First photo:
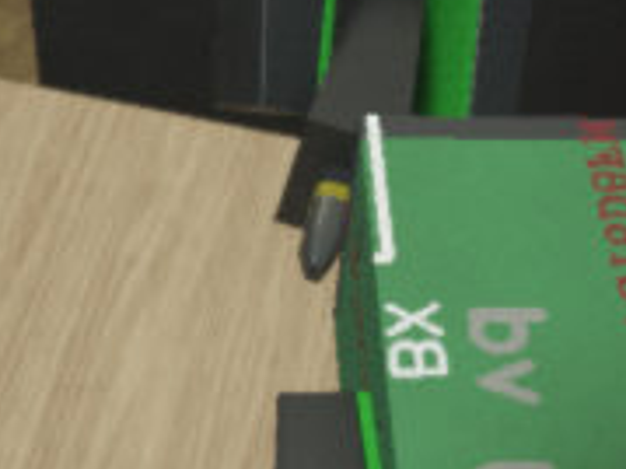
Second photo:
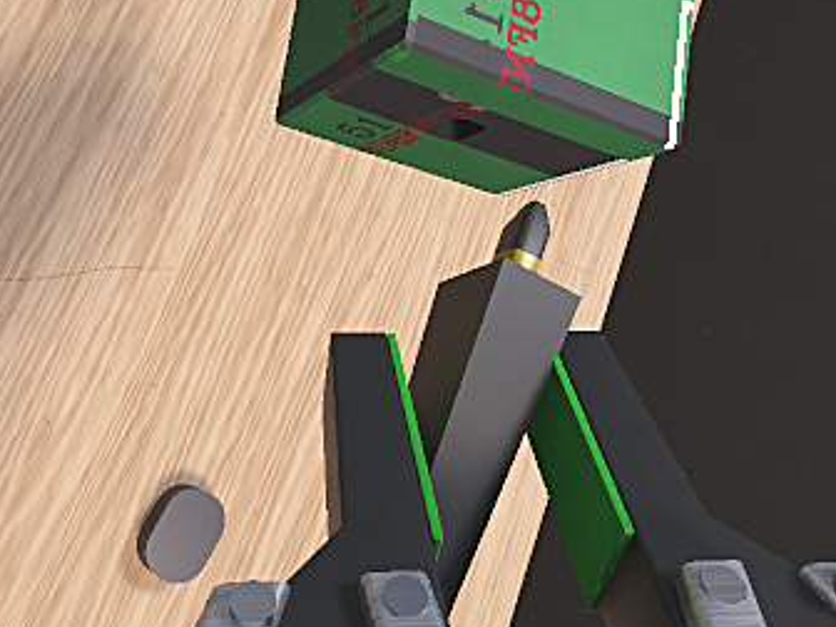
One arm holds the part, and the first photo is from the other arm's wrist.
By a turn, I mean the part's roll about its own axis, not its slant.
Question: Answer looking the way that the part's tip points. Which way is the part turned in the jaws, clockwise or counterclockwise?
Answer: Clockwise

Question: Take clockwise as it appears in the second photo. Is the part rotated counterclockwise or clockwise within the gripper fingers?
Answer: Clockwise
